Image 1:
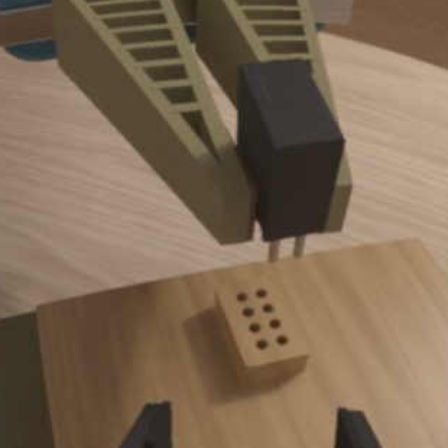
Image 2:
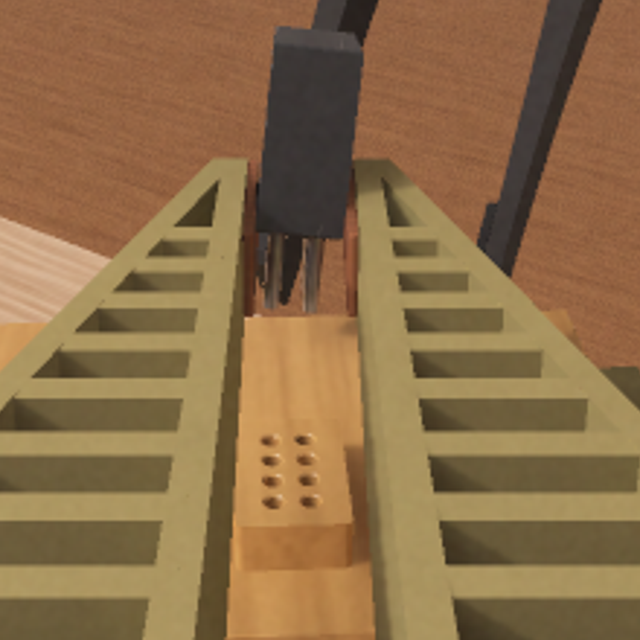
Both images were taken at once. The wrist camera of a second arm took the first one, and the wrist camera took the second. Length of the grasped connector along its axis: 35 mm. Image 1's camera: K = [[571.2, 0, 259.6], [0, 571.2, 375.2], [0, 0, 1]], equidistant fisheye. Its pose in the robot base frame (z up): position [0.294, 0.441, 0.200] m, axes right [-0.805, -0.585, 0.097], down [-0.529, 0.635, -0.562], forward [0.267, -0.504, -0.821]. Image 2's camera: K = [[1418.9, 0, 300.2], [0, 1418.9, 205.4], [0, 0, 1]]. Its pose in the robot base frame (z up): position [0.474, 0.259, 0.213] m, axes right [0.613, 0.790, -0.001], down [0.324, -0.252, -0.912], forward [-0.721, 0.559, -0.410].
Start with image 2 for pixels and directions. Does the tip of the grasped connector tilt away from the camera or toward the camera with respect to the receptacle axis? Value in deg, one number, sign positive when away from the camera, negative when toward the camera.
-11
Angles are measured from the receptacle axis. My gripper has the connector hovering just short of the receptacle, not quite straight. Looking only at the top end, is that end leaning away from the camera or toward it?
Away from the camera.
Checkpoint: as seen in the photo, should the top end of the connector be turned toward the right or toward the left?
left
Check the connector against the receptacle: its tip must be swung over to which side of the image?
Right
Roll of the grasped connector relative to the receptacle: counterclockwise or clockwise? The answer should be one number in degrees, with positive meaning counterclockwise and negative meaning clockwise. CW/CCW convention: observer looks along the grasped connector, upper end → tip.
-3
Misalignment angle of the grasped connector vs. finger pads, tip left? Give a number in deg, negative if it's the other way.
6
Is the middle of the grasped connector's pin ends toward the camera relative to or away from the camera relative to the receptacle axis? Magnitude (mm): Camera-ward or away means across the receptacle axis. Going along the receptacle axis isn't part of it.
0.3 mm toward
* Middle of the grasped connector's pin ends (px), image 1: [274, 226]
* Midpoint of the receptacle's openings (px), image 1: [261, 317]
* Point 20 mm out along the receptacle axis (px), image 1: [270, 258]
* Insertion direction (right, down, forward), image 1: [-0.10, 0.56, 0.82]
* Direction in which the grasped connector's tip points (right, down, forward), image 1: [-0.05, 0.37, 0.93]
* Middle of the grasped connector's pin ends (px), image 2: [289, 292]
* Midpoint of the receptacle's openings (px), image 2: [290, 469]
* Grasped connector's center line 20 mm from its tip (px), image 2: [305, 147]
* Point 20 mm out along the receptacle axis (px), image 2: [289, 348]
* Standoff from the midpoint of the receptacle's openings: 28.8 mm
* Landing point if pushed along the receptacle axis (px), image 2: [290, 470]
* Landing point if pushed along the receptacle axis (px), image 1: [260, 317]
